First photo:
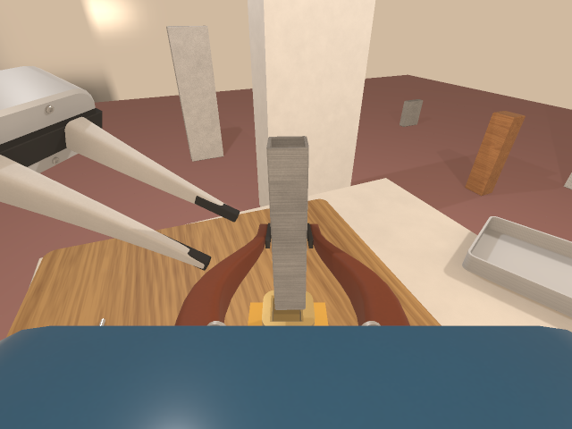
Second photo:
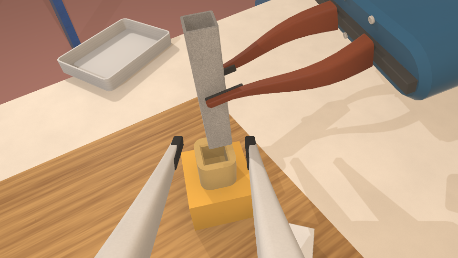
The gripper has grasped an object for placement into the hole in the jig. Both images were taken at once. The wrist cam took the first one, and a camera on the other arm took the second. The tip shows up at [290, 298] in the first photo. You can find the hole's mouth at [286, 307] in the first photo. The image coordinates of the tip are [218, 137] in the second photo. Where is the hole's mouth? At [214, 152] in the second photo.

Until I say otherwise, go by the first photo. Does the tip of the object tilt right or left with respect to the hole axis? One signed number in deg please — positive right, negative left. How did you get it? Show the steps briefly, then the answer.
Tip at [290, 298]
50 mm back along its center line: [289, 237]
If it were straight, that would be at [290, 240]
The difference has a component of 1.6 px left
At about 1.7 px/mm, that's 1.6 / 1.7 = 0.9 mm
Its top leans asin(0.9 / 50) = 1° that way, so its tip points right
Answer: 1
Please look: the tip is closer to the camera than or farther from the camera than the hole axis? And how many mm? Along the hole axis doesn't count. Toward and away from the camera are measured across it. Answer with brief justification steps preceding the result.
The first photo: tip at [290, 298], hole at [286, 307]
The second photo: tip at [218, 137], hole at [214, 152]
Let g be the gap along the axis, d the offset away from the first photo's camera, and s the offset to the right in the first photo
s ≈ 2.3 mm
In the first photo it looks 6.2 mm out along the axis: 0.63 g + 0.78 d - 0.01 s = 6.2
In the second photo it looks 4.8 mm across the axis (right is positive): -0.99 d - 0.1 s = 4.8
Solving: g = 16.2 mm, d = -5.1 mm
Answer: Closer, 5.1 mm
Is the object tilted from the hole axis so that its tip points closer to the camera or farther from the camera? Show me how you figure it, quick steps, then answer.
If it were straight, the object would be seen about 41° from end-on
It's seen about 44° from end-on
Its top leans 44 - 41 = 3° farther from the camera, so its tip points closer to the camera
Answer: Closer
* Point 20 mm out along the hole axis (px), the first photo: [286, 288]
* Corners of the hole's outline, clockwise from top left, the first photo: [272, 296], [300, 296], [301, 319], [271, 319]
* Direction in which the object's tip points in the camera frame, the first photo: [0.02, 0.86, 0.50]
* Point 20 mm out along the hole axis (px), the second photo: [212, 137]
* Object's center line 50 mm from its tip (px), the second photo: [211, 94]
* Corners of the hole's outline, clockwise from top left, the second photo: [201, 146], [223, 141], [228, 159], [205, 164]
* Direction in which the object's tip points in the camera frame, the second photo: [0.08, 0.65, 0.75]
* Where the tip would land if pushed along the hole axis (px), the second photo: [219, 149]
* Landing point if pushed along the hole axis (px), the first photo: [289, 313]
